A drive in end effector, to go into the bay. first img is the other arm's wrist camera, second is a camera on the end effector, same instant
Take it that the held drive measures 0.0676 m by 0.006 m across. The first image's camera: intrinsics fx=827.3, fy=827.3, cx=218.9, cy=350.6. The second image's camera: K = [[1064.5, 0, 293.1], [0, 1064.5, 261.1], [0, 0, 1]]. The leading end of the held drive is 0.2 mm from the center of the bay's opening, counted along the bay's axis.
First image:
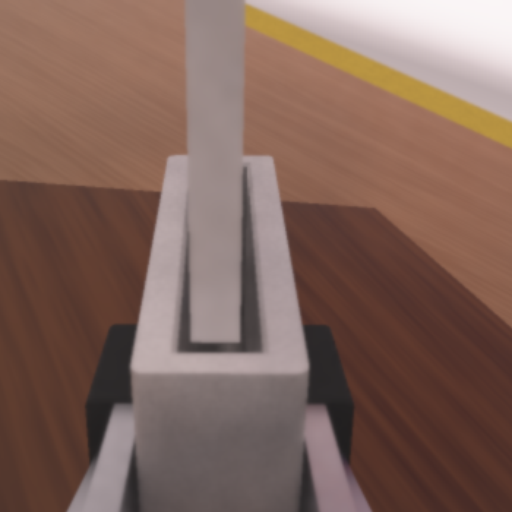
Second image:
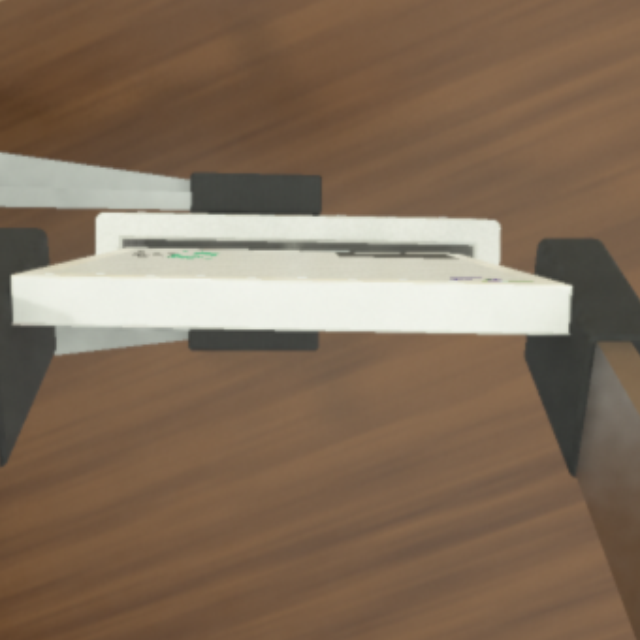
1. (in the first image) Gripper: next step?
It's lined up and straight, so push it straight in.
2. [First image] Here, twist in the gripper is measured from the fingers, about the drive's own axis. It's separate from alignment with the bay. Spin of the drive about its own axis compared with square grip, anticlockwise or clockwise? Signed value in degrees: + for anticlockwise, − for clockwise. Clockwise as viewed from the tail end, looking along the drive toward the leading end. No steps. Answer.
0.0
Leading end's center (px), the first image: [216, 236]
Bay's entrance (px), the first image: [220, 235]
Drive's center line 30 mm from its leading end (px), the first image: [216, 38]
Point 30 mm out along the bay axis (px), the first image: [220, 37]
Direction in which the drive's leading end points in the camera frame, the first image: [0.00, 0.86, 0.51]
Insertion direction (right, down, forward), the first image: [0.00, 0.86, 0.51]
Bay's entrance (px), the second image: [297, 268]
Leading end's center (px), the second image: [292, 265]
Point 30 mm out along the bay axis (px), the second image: [298, 277]
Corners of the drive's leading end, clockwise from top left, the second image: [127, 247], [457, 253], [456, 282], [126, 276]
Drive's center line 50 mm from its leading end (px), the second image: [291, 282]
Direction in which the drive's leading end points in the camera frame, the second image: [0.00, -0.05, 1.00]
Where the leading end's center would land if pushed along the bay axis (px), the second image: [292, 265]
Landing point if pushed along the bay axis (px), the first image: [216, 237]
